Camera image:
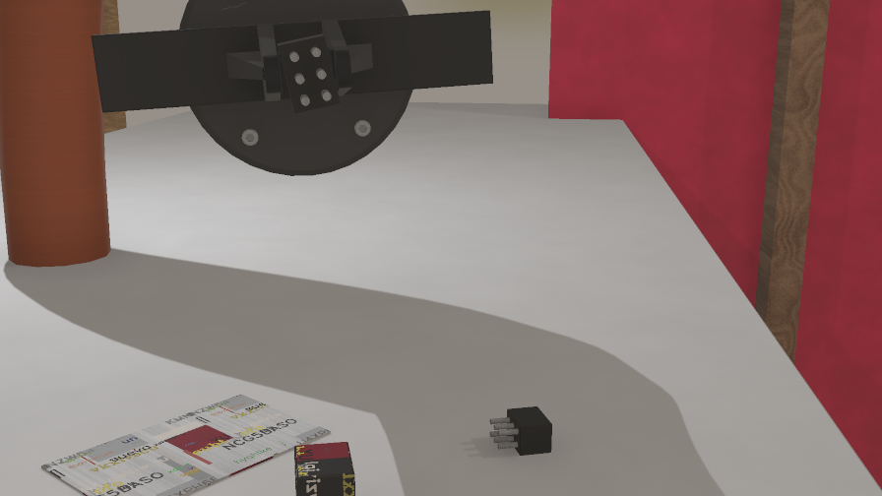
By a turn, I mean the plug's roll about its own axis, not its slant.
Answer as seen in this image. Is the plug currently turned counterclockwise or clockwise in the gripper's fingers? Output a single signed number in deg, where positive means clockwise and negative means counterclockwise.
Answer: -9
